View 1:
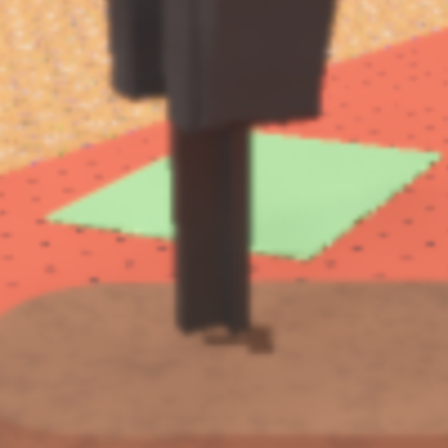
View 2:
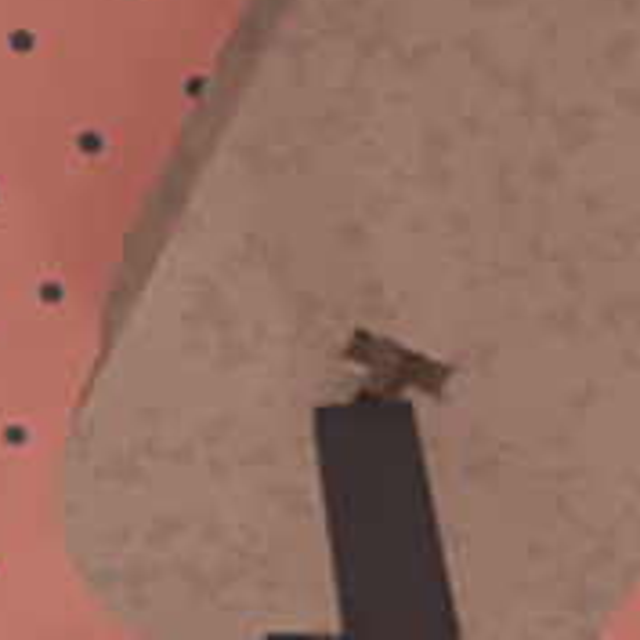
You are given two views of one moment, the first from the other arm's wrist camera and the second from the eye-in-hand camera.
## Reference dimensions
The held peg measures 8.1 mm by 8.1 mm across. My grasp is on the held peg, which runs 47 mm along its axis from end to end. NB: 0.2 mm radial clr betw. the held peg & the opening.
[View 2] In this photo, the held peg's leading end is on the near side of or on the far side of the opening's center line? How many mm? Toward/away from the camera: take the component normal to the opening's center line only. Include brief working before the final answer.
View 2: tip at (361,442), opening at (382,391)
View 1: tip at (209,323), opening at (238,338)
Let g be the gap along the axis, d the offset away from view 2's camera, and s the offset to the right in view 2
s ≈ -1.4 mm
In view 2 it looks 4.0 mm out along the axis: 0.58 g + 0.82 d + 0.01 s = 4.0
In view 1 it looks 2.0 mm out along the axis: 0.92 g - 0.15 d - 0.35 s = 2.0
Solving: g = 2.2 mm, d = 3.3 mm
So: far side, 3.3 mm
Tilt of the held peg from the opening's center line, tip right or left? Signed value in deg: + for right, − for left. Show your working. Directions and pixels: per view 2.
Tip at (361,442)
10 mm back along its center line: (377,531)
If it were straight, that would be at (356,523)
The difference has a component of 21.4 px right
At about 13.02 px/mm, that's 21.4 / 13.02 = 1.6 mm
Its tail end leans asin(1.6 / 10) = 9° that way, so its tip points left
So: -9
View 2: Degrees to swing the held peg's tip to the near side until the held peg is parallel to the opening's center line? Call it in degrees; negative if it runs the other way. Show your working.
Tip at (361,442)
10 mm back along its center line: (377,531)
If it were straight, that would be at (356,523)
The difference has a component of 8.2 px to the far side
At about 10.89 px/mm, that's 8.2 / 10.89 = 0.8 mm
Its tail end leans asin(0.8 / 10) = 5° that way, so its tip points to the near side
So: -5
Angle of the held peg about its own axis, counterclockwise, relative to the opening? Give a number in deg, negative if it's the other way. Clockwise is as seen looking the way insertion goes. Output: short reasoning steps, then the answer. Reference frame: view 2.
Across its tip, its midline runs from (312,445) to (410,438)
Matched to the opening, that would run from (317,428) to (405,455)
So it's rolled about 25° counterclockwise
So: 25
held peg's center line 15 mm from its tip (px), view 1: (206,215)
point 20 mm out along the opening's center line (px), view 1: (238,183)
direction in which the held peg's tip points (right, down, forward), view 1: [0.01, 0.77, 0.64]
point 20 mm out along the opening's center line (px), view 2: (373,556)
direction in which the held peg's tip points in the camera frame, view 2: [-0.13, -0.40, 0.91]
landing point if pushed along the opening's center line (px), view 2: (362,425)
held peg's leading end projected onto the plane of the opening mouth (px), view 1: (209,338)
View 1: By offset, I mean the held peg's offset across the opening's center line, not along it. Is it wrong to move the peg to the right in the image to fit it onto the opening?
No
